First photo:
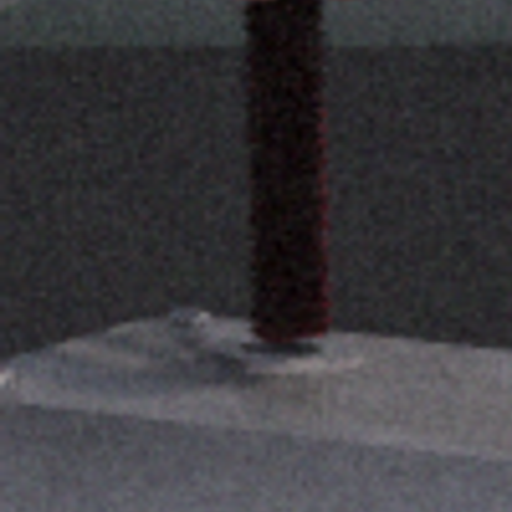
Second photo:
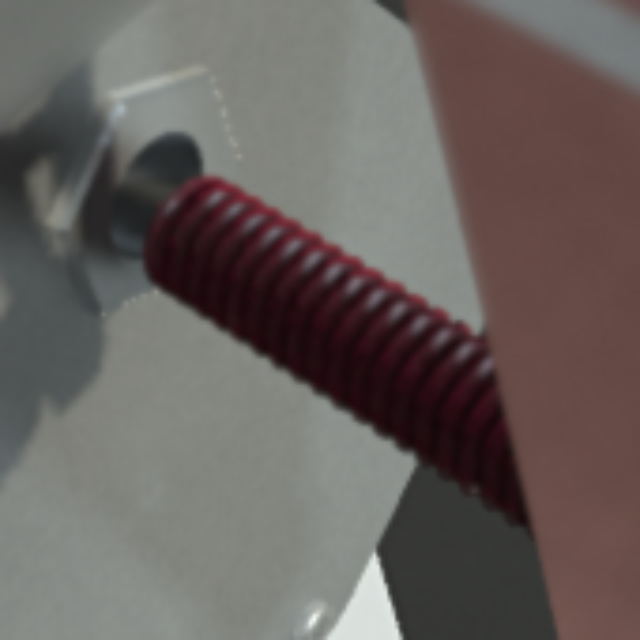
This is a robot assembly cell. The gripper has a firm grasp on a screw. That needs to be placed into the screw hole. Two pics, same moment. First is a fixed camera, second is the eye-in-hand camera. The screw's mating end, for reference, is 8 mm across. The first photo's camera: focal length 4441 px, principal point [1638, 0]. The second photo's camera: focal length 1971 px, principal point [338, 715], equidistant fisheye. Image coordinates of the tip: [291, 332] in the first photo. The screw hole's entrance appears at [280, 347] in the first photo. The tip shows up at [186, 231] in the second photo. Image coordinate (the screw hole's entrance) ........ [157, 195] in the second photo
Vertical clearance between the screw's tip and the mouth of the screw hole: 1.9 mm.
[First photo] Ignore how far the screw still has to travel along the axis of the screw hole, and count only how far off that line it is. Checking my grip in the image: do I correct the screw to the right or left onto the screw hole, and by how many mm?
Left, 0.9 mm
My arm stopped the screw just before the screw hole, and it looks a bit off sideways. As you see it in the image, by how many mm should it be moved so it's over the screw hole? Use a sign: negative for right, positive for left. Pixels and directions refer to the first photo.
+0.9 mm
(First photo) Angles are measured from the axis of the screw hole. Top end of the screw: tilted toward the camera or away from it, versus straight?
Toward
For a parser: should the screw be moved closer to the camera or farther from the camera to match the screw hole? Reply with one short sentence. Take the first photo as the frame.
It should be moved farther from the camera.
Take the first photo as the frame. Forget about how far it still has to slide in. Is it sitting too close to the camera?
Yes
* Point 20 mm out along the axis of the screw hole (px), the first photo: [292, 149]
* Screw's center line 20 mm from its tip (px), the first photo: [286, 135]
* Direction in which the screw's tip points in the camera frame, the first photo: [-0.03, 0.98, 0.18]
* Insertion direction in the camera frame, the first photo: [-0.08, 0.99, 0.09]
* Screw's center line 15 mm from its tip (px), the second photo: [371, 347]
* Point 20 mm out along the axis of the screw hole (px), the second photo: [431, 323]
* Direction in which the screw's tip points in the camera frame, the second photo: [-0.73, -0.56, 0.41]
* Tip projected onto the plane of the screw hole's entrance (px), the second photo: [163, 220]
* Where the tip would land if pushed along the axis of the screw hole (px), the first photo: [290, 351]
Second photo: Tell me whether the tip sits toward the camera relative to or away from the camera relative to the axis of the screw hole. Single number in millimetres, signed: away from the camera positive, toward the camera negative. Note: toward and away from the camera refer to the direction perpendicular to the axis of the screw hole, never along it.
1.6
